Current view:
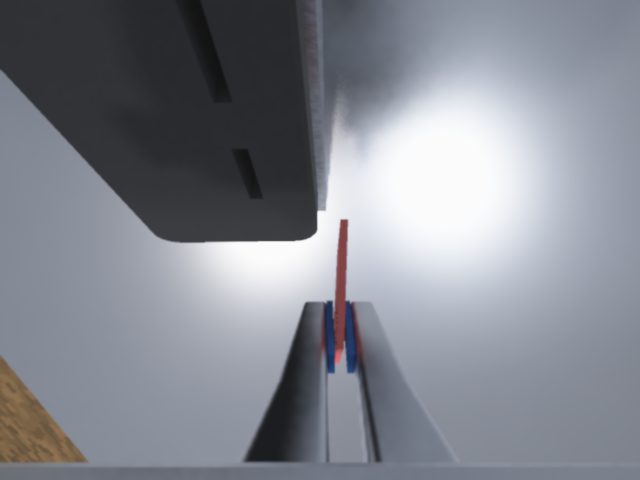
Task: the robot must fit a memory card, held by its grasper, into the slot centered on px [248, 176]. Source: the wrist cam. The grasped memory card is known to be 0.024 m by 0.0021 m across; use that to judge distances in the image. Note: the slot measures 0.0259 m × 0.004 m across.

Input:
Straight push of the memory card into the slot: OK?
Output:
Not yet. Swing the memory card's rear end 3° right, pivoting on its leading end. Turn it 2° counterclockwise, as seen from its rear end. Move the memory card 26 mm left and 7 mm closer to the camera. Then slide it straight in.
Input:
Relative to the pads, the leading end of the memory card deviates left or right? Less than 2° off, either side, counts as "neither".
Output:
right
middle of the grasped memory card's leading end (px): x=342, y=237
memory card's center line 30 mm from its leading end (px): x=337, y=348
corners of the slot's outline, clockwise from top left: x=231, y=148, x=247, y=148, x=263, y=198, x=249, y=198
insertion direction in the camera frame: [0.00, -0.92, 0.38]
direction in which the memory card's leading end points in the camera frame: [0.06, -0.92, 0.38]
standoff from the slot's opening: 14 mm
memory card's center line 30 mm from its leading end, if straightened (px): x=343, y=348
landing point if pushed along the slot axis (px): x=341, y=192
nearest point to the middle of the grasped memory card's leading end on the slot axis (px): x=245, y=223
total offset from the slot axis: 27 mm
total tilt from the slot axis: 3°
